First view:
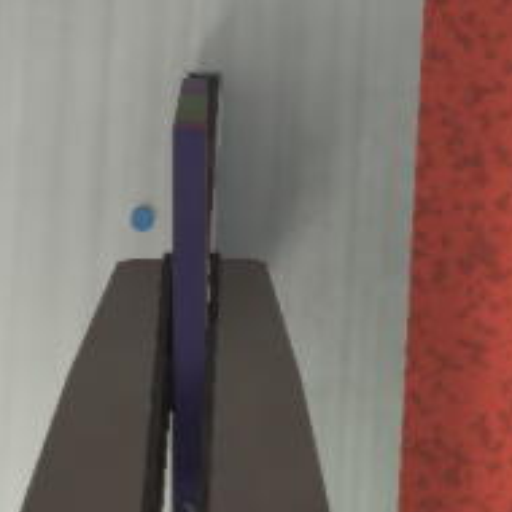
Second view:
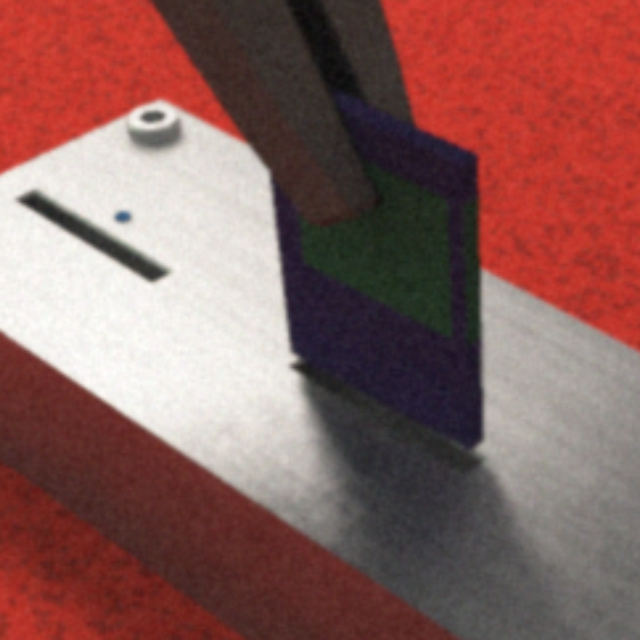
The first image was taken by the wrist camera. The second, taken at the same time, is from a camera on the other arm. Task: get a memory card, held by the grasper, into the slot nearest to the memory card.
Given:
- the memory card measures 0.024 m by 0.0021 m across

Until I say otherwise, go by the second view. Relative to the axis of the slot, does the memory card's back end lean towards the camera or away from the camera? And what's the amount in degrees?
towards, 2 deg
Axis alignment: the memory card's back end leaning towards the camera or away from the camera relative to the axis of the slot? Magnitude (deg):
towards, 2 deg
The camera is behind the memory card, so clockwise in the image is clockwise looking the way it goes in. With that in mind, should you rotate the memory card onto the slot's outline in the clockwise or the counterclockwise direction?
Rotate it in the clockwise direction.
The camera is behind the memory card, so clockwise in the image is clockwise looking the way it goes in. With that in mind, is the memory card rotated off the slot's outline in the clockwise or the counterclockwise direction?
It's rotated off in the counterclockwise direction.
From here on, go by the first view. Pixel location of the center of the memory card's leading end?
(195, 224)
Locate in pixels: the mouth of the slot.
(196, 221)
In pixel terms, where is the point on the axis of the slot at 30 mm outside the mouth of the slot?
(171, 318)
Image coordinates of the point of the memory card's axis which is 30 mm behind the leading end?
(189, 317)
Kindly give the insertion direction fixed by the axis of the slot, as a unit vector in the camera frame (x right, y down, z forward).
[0.00, 0.02, 1.00]
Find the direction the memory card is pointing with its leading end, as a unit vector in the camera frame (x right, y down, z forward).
[-0.04, 0.04, 1.00]
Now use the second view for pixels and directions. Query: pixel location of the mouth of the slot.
(384, 410)
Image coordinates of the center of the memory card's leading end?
(384, 396)
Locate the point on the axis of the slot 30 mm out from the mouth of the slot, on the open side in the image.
(371, 141)
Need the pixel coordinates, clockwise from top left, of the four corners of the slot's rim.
(292, 366), (310, 355), (482, 458), (464, 470)
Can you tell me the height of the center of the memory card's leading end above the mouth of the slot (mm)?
1.8 mm
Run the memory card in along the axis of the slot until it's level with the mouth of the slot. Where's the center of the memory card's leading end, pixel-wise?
(385, 411)
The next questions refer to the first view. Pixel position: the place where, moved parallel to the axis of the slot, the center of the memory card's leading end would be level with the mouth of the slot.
(196, 220)
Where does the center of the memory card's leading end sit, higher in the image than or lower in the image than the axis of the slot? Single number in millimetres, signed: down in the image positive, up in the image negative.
-0.1
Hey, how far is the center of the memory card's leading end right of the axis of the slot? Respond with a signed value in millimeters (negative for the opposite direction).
0.0
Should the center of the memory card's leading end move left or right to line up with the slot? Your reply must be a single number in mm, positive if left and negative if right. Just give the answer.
0.0
